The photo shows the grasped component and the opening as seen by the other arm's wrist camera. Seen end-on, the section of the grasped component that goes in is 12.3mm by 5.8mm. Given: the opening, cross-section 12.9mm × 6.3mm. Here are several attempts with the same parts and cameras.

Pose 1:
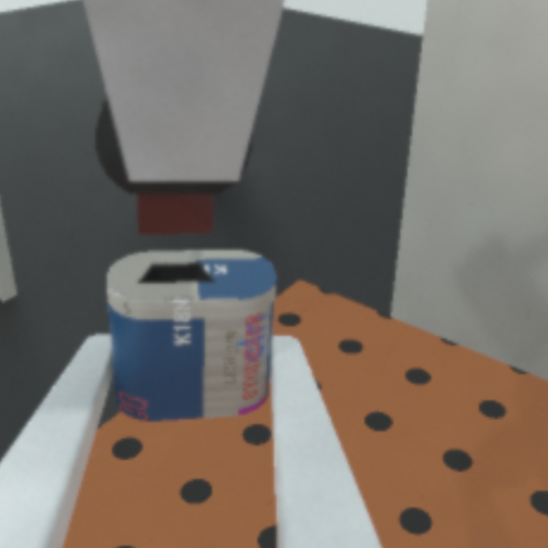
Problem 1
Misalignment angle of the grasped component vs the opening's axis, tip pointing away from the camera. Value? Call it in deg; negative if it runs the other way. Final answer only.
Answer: 0
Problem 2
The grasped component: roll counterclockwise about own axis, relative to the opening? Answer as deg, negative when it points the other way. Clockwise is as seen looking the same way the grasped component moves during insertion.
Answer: 0
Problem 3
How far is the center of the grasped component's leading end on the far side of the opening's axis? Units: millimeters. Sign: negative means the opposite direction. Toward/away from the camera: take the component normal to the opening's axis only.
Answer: 0.0
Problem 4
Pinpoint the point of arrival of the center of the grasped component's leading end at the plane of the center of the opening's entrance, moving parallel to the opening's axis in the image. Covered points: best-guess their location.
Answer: (176, 272)

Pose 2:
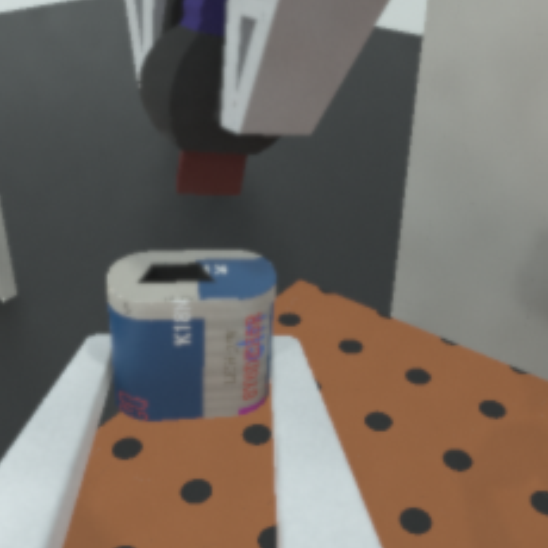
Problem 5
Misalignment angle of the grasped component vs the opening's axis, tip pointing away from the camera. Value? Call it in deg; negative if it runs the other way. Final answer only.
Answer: -8
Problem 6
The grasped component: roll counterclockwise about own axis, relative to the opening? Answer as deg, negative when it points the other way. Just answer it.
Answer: 21
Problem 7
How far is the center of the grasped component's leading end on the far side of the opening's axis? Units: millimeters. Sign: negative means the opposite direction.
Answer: 7.2
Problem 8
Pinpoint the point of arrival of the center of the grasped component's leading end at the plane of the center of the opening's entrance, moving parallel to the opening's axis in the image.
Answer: (201, 252)

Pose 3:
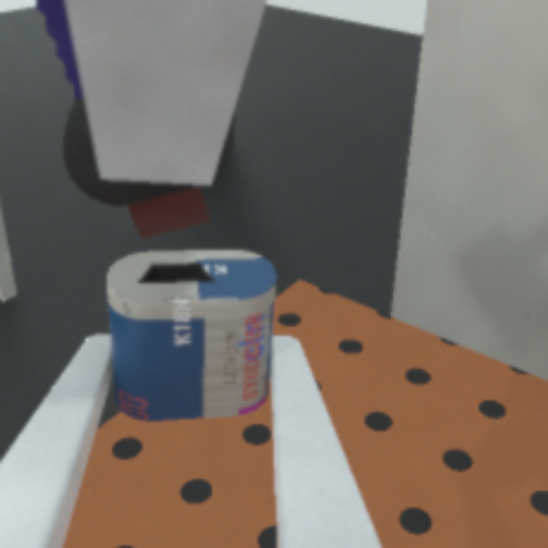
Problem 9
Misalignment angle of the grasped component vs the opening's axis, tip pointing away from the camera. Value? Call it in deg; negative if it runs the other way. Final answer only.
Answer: 7
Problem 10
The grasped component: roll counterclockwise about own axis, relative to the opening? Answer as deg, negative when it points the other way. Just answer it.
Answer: 0
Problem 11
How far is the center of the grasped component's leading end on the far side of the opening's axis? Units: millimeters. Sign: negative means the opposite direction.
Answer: 2.2
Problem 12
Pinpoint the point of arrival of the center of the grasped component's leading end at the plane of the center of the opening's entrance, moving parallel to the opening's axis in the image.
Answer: (176, 266)

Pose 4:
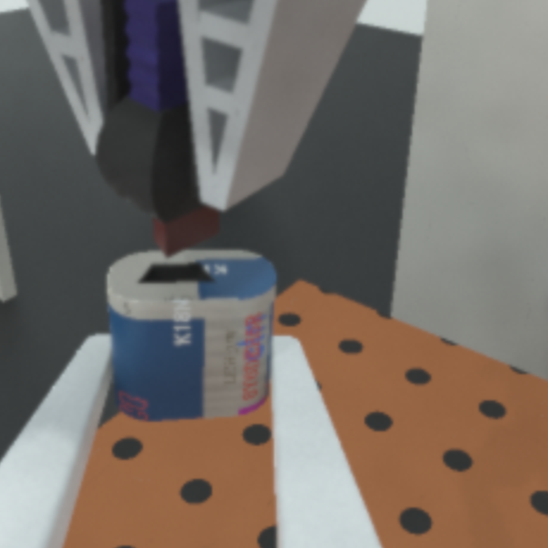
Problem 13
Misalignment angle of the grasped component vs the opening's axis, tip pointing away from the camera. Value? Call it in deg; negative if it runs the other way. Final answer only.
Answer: 5
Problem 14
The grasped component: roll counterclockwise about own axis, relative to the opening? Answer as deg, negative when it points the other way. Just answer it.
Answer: 40
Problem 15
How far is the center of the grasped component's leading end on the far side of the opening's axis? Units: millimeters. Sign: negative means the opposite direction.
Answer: 2.1
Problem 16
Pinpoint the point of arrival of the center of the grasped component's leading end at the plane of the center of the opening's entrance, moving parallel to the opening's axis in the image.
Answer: (182, 266)

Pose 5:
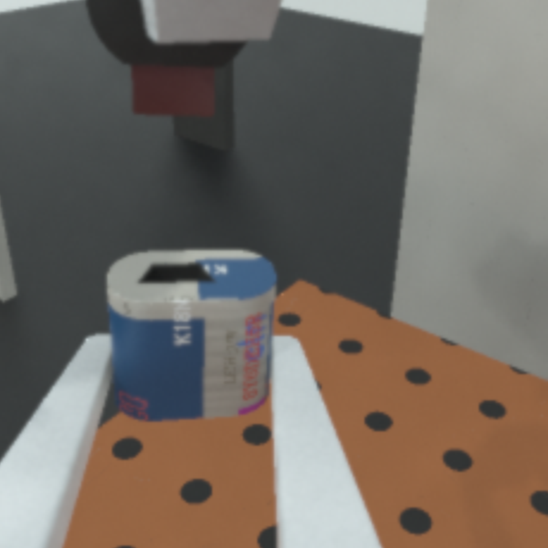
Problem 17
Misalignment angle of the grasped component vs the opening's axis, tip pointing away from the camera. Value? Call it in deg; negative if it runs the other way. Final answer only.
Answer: 0
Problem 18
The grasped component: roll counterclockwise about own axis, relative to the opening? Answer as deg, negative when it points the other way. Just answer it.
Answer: 0
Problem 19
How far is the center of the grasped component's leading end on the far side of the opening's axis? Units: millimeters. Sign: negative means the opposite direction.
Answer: 0.1
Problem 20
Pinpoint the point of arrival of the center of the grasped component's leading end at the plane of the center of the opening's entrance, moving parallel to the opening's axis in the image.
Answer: (175, 272)

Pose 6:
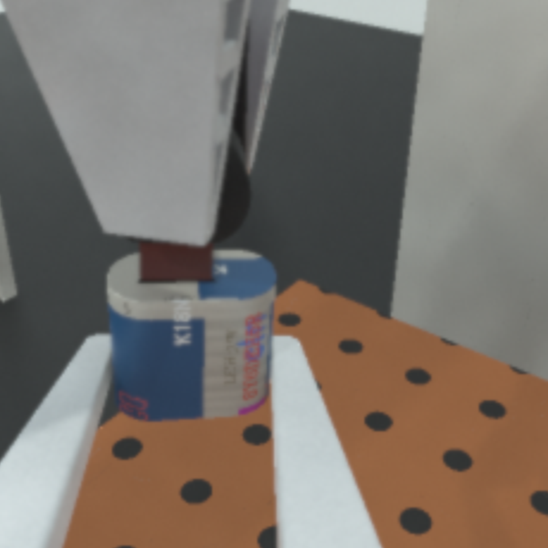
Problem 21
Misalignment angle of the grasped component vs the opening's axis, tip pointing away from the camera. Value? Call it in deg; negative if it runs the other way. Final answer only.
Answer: 0
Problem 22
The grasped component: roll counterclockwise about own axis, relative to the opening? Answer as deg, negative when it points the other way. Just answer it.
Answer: -1
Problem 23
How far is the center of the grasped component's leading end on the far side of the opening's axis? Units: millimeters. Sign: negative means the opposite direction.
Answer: 0.0
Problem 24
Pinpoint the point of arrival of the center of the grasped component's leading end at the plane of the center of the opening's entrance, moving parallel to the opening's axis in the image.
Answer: (176, 272)

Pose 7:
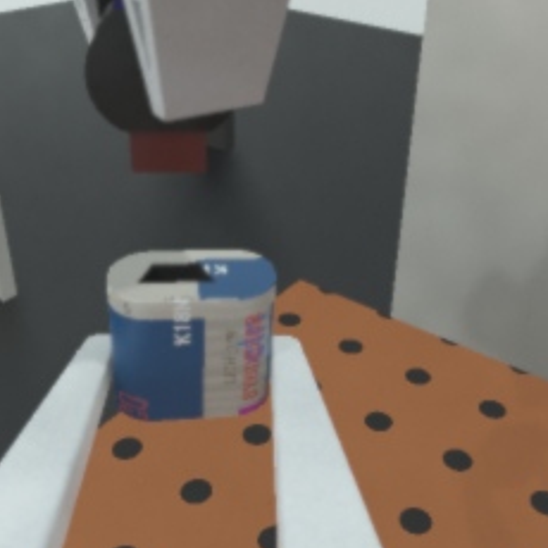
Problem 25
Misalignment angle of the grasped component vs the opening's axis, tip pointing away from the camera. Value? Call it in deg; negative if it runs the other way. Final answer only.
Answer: 2
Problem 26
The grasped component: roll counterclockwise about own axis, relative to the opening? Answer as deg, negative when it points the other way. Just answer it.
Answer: -2
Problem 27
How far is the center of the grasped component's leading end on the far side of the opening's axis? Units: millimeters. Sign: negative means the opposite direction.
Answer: 6.0
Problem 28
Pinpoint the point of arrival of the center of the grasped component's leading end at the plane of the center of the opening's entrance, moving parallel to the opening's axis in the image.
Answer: (171, 255)

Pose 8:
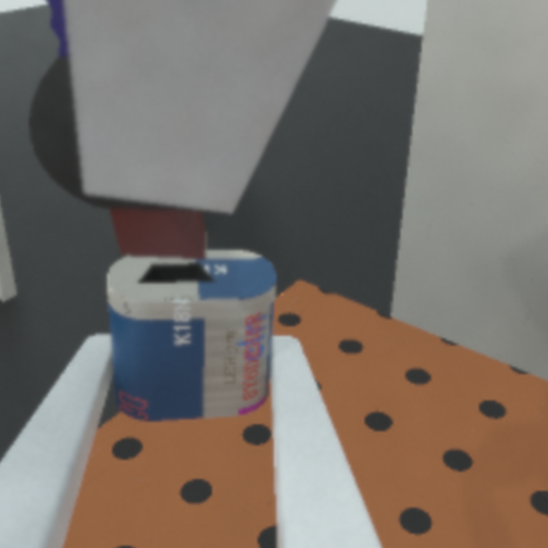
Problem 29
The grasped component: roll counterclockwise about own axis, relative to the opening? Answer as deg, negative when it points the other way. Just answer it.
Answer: -23
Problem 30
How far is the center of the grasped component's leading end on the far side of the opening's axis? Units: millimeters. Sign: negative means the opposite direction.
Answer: -24.9
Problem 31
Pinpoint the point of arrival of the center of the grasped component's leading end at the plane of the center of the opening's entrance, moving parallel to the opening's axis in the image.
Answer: (174, 360)
